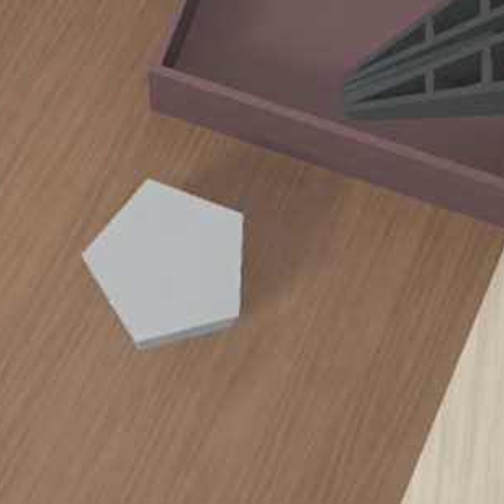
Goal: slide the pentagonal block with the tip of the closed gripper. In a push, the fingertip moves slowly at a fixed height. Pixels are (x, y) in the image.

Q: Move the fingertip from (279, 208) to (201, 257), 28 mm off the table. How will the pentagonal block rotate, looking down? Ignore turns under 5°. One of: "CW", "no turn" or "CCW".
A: no turn
